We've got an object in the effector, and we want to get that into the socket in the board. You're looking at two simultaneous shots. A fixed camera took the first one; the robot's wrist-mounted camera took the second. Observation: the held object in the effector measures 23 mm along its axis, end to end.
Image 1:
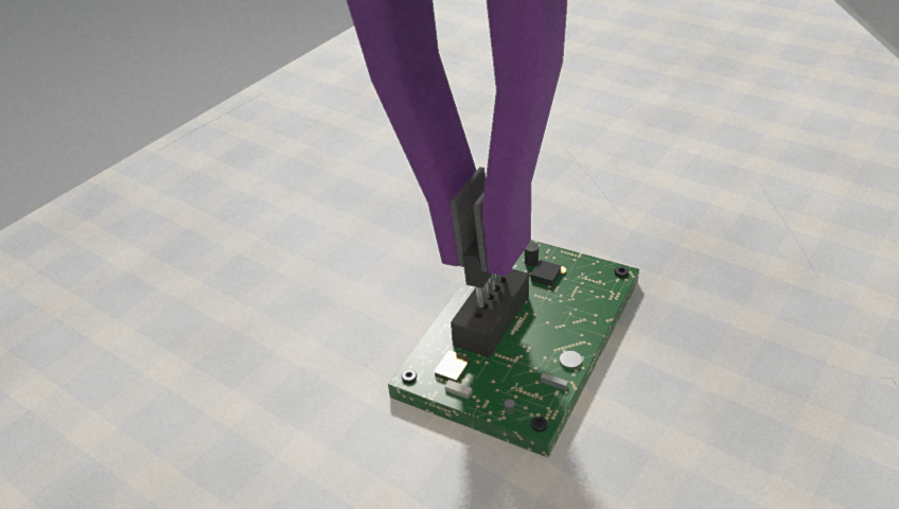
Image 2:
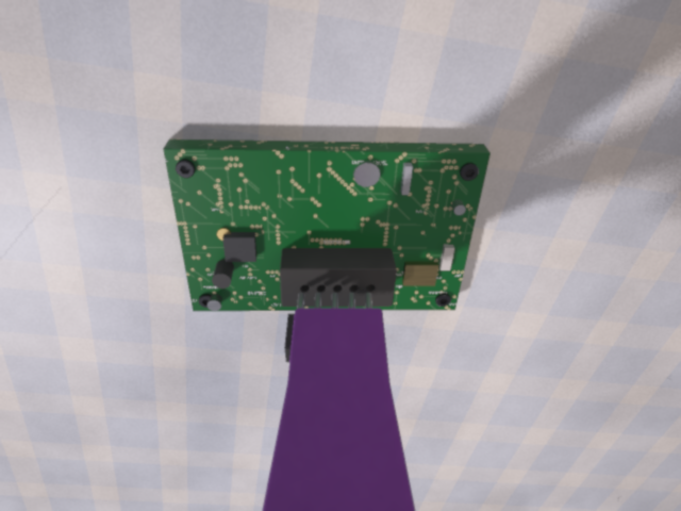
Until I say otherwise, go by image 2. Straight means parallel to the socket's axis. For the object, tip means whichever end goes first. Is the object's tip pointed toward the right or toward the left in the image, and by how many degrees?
Toward the right, 3°

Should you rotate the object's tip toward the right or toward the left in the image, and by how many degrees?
Toward the left, 3°

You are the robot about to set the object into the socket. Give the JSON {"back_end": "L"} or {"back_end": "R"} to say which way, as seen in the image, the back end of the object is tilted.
{"back_end": "L"}

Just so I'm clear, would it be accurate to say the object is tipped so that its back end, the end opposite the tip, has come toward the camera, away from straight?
No

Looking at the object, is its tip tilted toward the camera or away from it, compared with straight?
toward

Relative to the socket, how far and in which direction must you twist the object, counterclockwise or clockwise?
Twist it 2° clockwise.

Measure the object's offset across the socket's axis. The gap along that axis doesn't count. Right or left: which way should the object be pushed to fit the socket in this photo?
It should be pushed to the right.

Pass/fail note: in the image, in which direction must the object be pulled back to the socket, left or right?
Right
